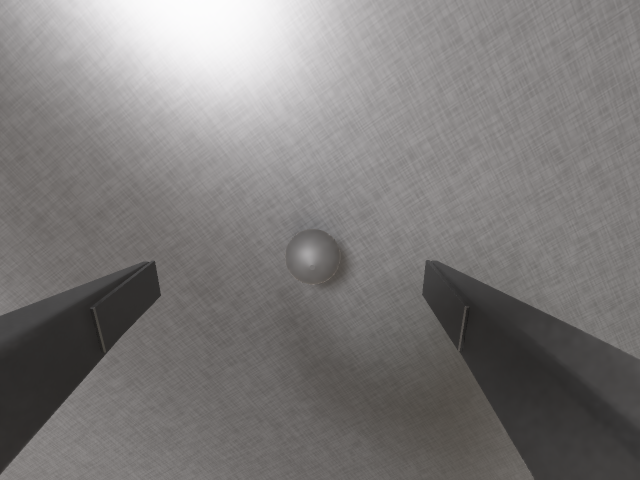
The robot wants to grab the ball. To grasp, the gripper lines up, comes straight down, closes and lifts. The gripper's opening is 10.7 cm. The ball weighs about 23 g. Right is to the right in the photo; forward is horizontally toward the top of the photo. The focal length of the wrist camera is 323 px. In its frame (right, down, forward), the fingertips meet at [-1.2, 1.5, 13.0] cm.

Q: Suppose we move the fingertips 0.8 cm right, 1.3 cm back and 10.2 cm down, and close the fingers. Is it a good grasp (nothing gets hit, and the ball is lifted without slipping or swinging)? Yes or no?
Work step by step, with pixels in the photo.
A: Open fingertips: [240, 234] and [389, 233]
Their height above the table: 2.8 cm
Way in: clear.
The fingers overlap it by 1.0 cm from their tips.
They meet a corner or a slope.
That's too steep for friction to hold.
Answer: No

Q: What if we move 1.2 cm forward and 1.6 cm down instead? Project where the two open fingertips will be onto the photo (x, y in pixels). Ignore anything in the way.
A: [171, 238] and [415, 237]

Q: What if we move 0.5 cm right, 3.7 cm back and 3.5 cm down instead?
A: [208, 312] and [405, 311]

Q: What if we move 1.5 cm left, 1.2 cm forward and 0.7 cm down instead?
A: [126, 243] and [386, 243]

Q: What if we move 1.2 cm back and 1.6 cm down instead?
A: [179, 286] and [410, 285]

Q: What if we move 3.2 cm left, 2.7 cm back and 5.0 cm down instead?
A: [151, 284] and [336, 283]

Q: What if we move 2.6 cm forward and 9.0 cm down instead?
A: [218, 181] and [384, 180]

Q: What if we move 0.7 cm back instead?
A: [161, 294] and [421, 293]
